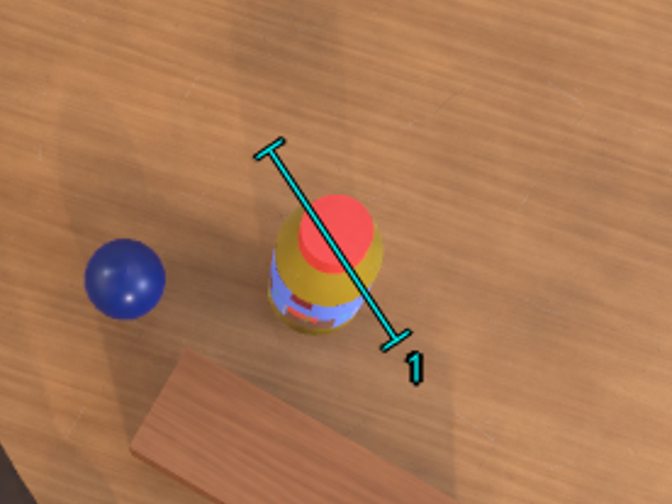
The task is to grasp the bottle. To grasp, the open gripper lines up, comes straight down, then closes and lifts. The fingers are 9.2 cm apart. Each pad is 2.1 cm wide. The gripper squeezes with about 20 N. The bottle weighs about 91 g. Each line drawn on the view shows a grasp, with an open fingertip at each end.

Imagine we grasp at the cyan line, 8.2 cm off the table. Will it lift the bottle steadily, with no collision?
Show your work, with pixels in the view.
Open fingertips: (269, 149) and (396, 340)
Way in: clear.
The fingers overlap it by 2.1 cm from their tips.
Width at the pads: 3.1 cm
Once gripped, the pads press on it about 30° from head-on.
Weight: about 91 g
Center of mass: (324, 264), 0.0 cm horizontally from the middle of where it's gripped
The pads can hold that.
Answer: Yes
